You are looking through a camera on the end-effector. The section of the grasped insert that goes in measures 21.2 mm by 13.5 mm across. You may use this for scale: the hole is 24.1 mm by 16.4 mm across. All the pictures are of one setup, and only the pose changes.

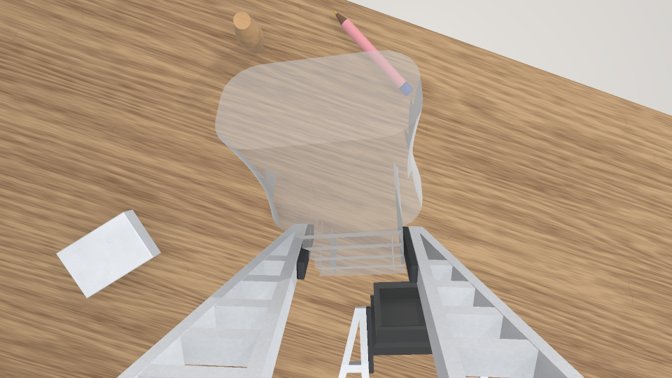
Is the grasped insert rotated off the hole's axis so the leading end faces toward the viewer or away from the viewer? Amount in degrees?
away, 11°
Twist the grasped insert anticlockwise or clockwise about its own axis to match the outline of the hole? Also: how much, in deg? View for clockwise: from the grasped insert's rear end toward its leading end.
anticlockwise, 2°
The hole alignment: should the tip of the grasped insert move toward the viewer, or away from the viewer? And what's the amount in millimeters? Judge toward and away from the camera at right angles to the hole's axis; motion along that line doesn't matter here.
toward, 4.5 mm

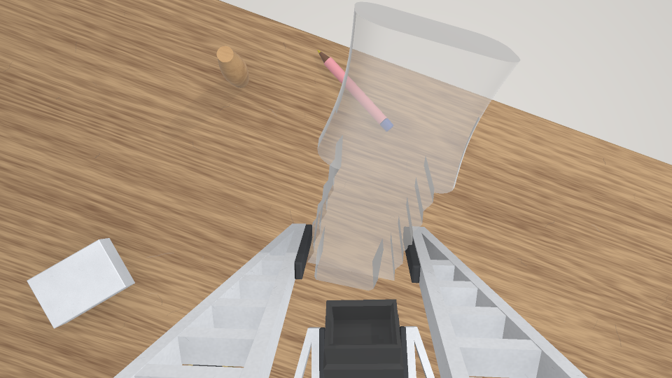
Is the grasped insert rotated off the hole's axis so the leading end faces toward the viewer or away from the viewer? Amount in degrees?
toward, 6°
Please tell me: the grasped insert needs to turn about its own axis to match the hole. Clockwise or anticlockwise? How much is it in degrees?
anticlockwise, 2°
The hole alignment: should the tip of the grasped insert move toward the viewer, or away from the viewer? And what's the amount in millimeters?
toward, 5.1 mm

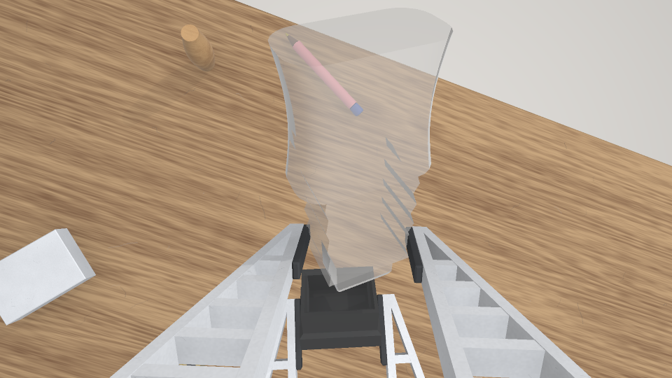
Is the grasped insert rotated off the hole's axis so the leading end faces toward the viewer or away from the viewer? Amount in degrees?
0°
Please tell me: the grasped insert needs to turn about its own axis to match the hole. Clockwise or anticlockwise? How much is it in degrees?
clockwise, 21°
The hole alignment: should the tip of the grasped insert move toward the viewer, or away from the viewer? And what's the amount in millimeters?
toward, 0.3 mm

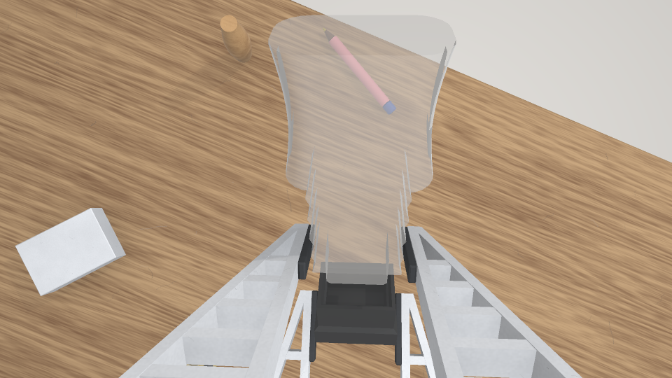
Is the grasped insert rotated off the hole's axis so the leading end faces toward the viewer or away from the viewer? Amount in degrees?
0°
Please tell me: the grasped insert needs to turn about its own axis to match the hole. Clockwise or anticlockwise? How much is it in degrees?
0°
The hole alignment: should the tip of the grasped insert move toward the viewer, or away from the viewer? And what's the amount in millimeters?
0.0 mm

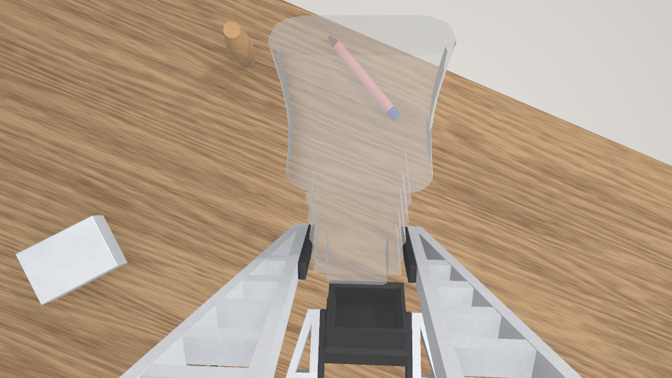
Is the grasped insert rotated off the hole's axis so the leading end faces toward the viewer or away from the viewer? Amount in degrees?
0°
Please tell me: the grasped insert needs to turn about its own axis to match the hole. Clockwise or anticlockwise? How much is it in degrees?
0°
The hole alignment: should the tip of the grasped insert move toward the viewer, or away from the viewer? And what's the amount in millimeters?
toward, 7.2 mm

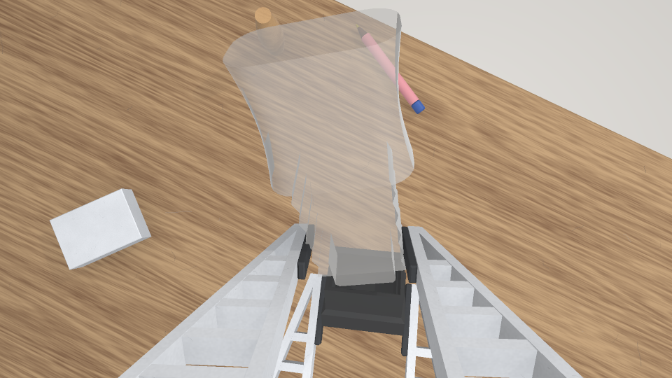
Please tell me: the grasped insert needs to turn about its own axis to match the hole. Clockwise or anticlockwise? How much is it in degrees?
clockwise, 5°
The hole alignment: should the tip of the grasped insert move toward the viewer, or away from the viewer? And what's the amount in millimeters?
away, 3.4 mm

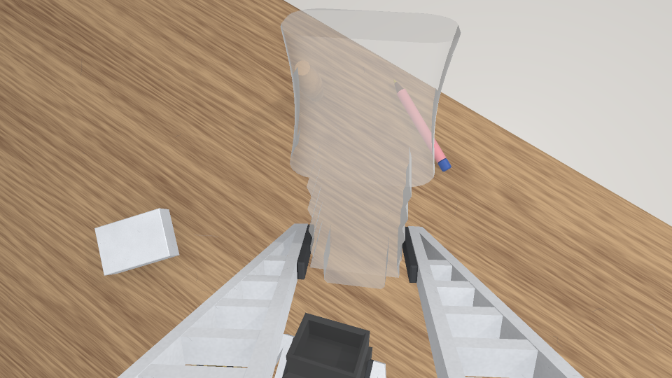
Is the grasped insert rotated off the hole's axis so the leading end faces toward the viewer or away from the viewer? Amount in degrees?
toward, 1°
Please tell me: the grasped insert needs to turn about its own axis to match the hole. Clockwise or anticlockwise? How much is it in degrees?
clockwise, 10°
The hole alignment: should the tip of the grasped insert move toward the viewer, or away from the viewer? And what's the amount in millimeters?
toward, 6.2 mm

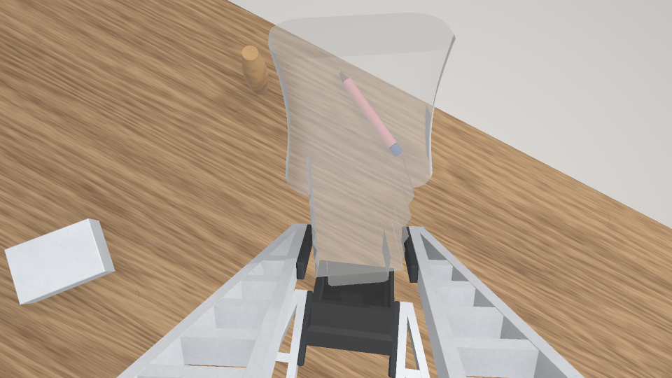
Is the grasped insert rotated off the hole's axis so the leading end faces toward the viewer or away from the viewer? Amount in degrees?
away, 9°
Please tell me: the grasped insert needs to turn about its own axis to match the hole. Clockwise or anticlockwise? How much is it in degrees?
clockwise, 11°
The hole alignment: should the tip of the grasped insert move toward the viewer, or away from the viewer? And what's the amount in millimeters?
toward, 3.0 mm
